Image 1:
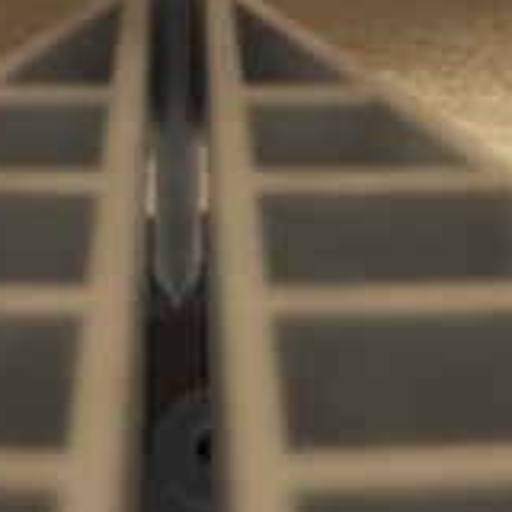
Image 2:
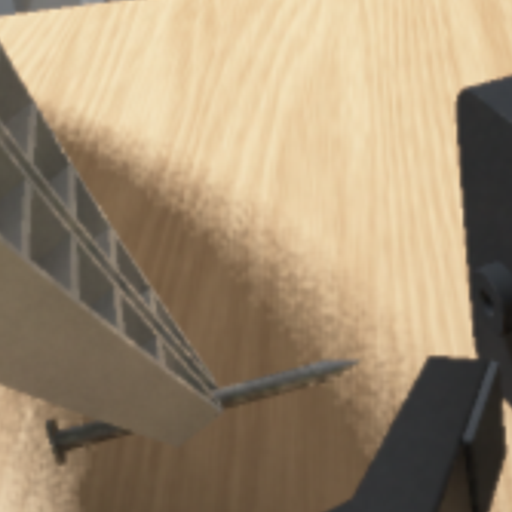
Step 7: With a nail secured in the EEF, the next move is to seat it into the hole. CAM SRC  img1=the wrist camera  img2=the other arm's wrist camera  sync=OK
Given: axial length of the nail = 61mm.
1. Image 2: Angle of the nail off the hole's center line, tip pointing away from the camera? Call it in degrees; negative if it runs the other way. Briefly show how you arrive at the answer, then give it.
If it were straight, the nail would be seen about 77° from end-on
It's seen about 84° from end-on
Its rear end leans 84 - 77 = 7° farther from the camera, so its tip points closer to the camera
Answer: -7
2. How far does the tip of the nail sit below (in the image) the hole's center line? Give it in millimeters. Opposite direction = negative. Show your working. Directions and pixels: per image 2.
Tip at [359, 361], hole at [486, 303]
Gap along the axis ≈ 27.6 mm
Pushed straight in, it lands at [487, 314]
Its miss has a component of 10.9 px down in the image
Scale that way ≈ 5.09 px/mm
Offset = 10.9 / 5.09 = 2.1 mm
Answer: 2.1
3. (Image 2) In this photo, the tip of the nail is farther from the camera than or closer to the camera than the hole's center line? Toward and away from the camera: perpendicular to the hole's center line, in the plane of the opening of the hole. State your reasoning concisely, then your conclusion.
Image 2: tip at [359, 361], hole at [486, 303]
Image 1: tip at [177, 301], hole at [215, 441]
Let g be the gap along the axis, d the offset away from image 2's camera, and s the offset downward in image 2
s ≈ 2.1 mm
In image 2 it looks 26.5 mm out along the axis: 0.94 g + 0.35 d = 26.5
In image 1 it looks 1.0 mm across the axis (right is positive): 0.93 d - 0.38 s = 1.0
Solving: g = 27.5 mm, d = 1.9 mm
Answer: Farther
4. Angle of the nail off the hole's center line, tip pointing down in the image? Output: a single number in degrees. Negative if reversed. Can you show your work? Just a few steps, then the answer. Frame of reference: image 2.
Tip at [359, 361]
50 mm back along its center line: [106, 429]
If it were straight, that would be at [110, 450]
The difference has a component of 21.3 px up in the image
At about 5.55 px/mm, that's 21.3 / 5.55 = 3.8 mm
Its rear end leans asin(3.8 / 50) = 4° that way, so its tip points down in the image
Answer: 4
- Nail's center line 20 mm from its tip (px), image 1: [177, 179]
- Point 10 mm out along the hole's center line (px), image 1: [202, 405]
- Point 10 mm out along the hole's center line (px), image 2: [441, 319]
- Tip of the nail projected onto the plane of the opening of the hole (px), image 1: [216, 416]
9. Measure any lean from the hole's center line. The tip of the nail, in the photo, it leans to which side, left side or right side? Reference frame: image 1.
left
